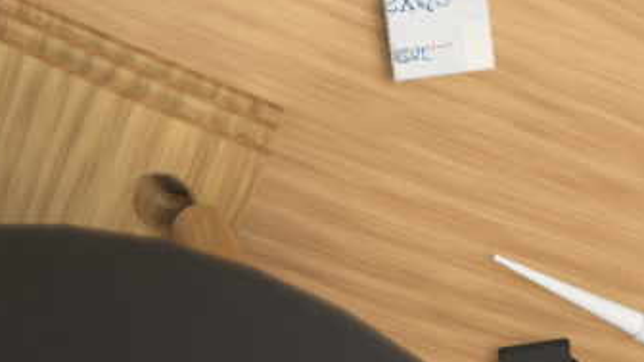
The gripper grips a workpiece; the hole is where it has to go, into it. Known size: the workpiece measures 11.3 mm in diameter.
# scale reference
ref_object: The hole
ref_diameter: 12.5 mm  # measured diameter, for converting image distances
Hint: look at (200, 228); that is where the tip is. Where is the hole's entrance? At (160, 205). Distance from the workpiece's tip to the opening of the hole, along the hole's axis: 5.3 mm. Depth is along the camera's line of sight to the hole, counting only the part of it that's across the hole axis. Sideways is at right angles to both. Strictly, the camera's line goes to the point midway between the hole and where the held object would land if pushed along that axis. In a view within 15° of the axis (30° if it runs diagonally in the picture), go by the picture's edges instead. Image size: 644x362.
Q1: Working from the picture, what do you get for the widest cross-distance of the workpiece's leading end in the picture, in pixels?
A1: 57
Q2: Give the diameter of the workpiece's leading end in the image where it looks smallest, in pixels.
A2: 48
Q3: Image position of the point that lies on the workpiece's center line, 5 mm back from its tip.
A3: (205, 241)
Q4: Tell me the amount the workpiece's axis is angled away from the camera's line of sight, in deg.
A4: 31.5
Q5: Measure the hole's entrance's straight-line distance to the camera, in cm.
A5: 19.9 cm
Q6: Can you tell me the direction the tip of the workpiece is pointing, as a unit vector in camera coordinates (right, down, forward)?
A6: [-0.34, -0.24, 0.91]
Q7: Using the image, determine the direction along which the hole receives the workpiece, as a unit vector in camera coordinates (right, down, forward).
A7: [0.00, -0.16, 0.99]
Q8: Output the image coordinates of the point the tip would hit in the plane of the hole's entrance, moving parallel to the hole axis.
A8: (204, 217)
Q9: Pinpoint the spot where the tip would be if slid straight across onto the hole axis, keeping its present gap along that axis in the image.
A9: (155, 216)
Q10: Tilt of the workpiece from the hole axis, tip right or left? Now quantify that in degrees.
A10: 20.5° left
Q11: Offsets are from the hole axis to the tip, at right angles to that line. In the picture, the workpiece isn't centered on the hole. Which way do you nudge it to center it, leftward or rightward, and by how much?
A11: Leftward, 9.0 mm
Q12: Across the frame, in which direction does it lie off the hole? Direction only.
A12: right
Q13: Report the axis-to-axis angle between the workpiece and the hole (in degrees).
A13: 20.9
